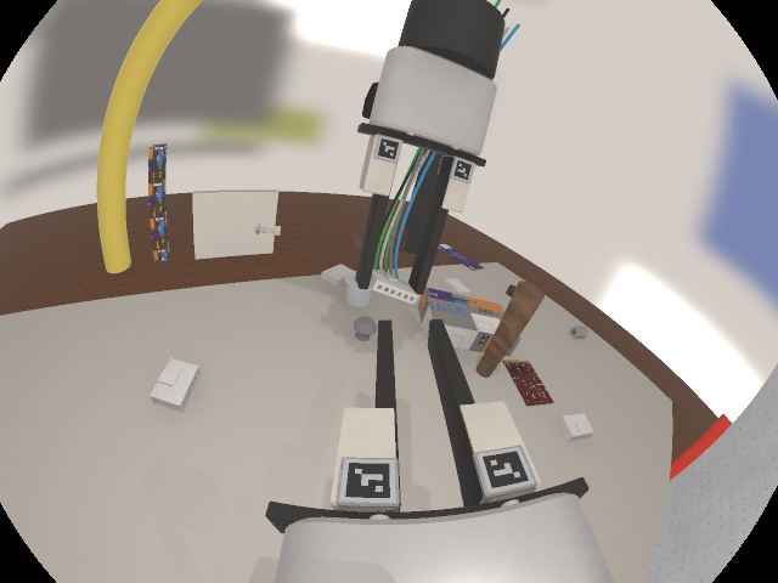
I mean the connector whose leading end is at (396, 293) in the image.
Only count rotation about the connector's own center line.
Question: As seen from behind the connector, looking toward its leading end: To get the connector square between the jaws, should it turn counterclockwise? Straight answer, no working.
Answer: No
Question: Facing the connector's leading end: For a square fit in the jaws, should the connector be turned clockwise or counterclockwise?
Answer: Counterclockwise
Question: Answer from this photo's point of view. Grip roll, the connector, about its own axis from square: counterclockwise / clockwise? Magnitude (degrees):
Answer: 15.5° clockwise
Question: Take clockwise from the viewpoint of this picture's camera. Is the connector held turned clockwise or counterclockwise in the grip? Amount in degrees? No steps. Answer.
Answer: 15.5° clockwise
